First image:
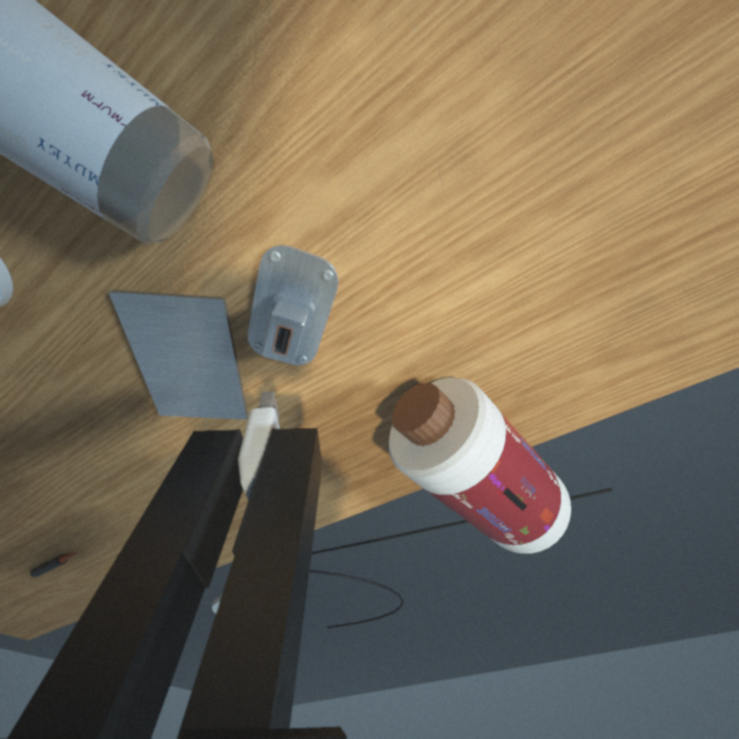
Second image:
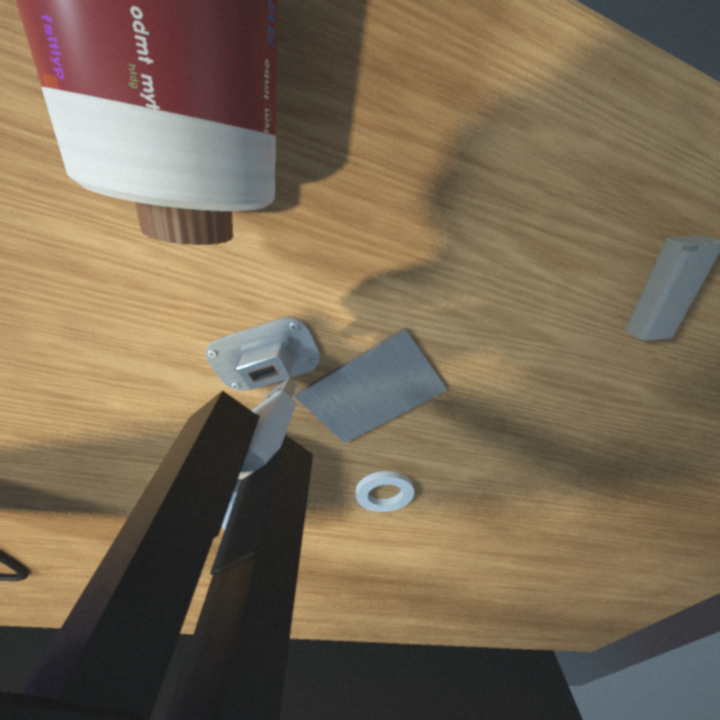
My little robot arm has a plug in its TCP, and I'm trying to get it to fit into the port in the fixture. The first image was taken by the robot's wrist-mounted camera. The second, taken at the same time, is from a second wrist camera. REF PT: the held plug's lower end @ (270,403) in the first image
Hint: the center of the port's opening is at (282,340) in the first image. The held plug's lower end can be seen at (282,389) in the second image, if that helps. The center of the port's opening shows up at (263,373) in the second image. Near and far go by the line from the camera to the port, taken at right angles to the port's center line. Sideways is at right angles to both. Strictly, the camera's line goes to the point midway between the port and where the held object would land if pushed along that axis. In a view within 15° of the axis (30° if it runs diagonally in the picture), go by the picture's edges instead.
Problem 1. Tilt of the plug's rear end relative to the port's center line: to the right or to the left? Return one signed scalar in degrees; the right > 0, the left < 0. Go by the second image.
-7

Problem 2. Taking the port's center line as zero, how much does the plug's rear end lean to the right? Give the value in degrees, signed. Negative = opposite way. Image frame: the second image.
-7

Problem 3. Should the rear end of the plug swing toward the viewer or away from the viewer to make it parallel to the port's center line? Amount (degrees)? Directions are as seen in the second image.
3° away

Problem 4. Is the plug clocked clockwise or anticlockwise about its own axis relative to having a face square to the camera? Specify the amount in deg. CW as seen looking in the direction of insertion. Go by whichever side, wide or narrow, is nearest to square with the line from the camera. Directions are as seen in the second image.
23° clockwise

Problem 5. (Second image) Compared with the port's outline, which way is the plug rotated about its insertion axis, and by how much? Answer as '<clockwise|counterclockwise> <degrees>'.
counterclockwise 21

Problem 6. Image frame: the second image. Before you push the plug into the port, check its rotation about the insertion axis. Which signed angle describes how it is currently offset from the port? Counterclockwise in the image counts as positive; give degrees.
+21°

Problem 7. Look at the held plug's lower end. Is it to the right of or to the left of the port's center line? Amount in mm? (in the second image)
9 mm right

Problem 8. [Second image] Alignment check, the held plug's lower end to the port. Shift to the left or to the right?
left

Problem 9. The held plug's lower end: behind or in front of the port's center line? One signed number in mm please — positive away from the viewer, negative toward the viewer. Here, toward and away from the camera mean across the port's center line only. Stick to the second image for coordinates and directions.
-12

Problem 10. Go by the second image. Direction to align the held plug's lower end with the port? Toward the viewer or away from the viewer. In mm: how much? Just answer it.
12 mm away
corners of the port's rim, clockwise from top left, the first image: (279,326), (291,330), (285,354), (273,351)
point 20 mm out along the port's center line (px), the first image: (270,369)
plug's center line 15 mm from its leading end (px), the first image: (265,431)
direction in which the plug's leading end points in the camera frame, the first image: [-0.14, -0.56, 0.82]
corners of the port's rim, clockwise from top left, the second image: (248,373), (273,365), (278,373), (253,381)
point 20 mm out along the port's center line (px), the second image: (252,402)
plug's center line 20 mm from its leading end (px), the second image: (266,422)
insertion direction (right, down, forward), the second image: [-0.05, -0.55, 0.83]
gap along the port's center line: 21 mm
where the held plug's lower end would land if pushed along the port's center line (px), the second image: (290,358)
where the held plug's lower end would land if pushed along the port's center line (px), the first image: (282,371)
